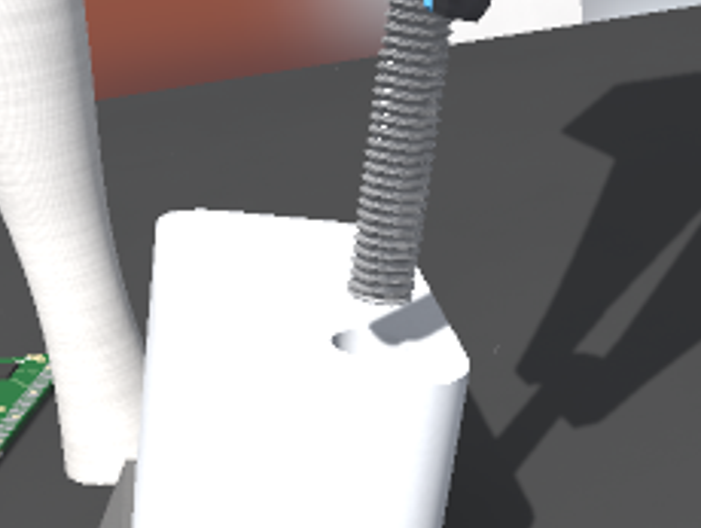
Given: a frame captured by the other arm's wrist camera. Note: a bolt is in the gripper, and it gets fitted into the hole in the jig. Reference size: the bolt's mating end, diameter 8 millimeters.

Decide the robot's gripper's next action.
It's lined up and straight, so guide it straight in.

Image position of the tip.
(379, 295)

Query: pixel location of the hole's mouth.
(370, 344)

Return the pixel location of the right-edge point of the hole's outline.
(409, 349)

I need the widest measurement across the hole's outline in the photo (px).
79

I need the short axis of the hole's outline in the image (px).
28

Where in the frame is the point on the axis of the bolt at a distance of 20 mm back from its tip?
(403, 129)

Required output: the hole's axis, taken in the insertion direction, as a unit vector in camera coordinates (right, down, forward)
[-0.19, 0.93, 0.32]

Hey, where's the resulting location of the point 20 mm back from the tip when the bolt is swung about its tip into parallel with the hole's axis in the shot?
(403, 129)

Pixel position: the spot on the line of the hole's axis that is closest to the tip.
(377, 295)

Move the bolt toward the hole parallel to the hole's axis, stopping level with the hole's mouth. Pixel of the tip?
(372, 343)
